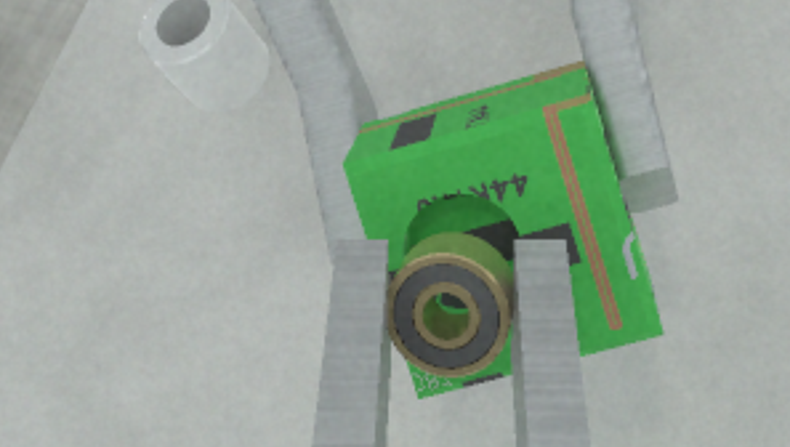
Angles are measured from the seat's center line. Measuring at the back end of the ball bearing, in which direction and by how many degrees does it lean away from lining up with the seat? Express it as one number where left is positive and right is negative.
+6°
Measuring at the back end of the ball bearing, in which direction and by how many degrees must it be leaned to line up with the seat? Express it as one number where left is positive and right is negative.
-6°
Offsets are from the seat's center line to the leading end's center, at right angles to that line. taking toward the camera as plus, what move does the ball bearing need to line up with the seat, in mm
+2 mm
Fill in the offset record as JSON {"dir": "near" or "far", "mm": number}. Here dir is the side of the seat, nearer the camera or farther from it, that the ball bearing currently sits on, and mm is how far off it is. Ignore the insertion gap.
{"dir": "far", "mm": 2}
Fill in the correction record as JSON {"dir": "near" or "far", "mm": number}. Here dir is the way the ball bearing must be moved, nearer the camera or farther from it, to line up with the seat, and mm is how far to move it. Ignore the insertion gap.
{"dir": "near", "mm": 2}
